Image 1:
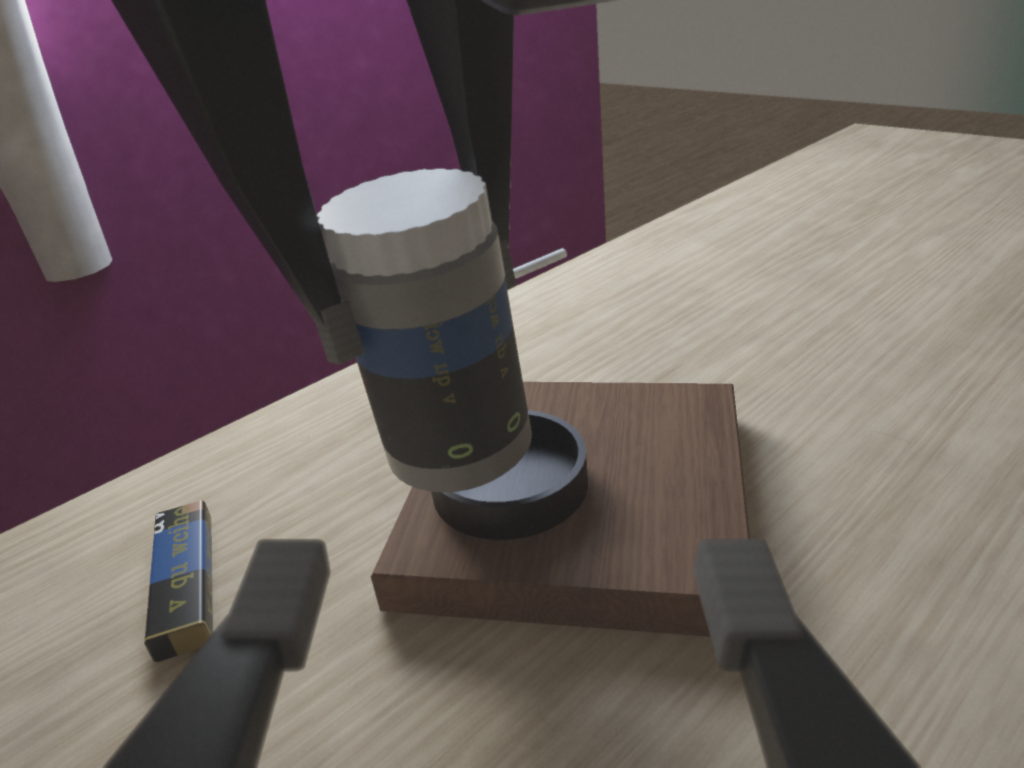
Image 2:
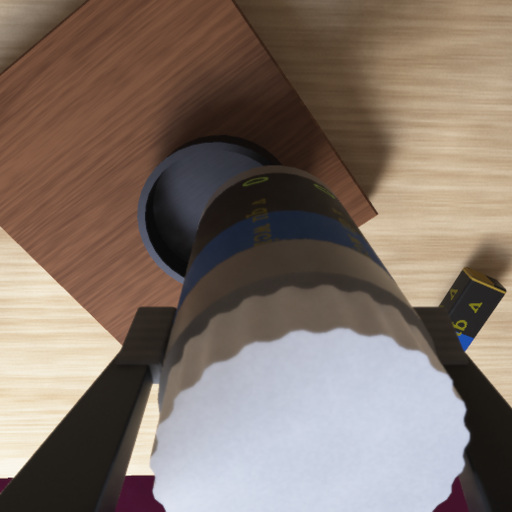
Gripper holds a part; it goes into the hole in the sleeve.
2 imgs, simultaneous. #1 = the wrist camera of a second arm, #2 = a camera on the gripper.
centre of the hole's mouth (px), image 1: [505, 454]
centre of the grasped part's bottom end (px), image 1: [460, 446]
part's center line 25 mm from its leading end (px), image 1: [446, 388]
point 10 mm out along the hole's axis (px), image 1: [502, 432]
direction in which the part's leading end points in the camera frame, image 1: [0.15, 0.82, 0.55]
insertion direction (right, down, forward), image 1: [0.10, 0.85, 0.52]
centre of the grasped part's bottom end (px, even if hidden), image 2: [273, 236]
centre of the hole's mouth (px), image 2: [219, 222]
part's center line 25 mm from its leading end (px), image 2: [279, 269]
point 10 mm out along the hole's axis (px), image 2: [216, 232]
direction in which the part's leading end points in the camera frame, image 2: [-0.11, -0.34, 0.93]
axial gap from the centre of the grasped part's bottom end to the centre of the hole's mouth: 15.4 mm
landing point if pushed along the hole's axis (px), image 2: [273, 220]
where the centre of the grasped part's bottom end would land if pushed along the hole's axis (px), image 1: [466, 481]
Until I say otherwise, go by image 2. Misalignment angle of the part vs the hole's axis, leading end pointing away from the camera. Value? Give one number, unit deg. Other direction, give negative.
0.9
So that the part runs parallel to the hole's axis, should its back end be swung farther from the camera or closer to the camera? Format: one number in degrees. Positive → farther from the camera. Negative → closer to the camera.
0.9
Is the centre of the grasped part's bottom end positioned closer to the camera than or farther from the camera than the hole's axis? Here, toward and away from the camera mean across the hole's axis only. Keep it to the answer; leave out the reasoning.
closer
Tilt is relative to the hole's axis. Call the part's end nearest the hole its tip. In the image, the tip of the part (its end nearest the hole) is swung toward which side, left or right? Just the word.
left
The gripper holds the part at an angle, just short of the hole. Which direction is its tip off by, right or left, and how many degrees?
Left, 3.7 degrees
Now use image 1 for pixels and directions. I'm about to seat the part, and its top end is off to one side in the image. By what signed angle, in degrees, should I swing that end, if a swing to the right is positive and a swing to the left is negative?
2.9°
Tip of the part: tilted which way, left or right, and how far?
2.9° to the right
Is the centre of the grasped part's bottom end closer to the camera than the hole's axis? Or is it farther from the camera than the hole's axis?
closer
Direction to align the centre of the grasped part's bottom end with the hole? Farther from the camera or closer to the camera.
farther
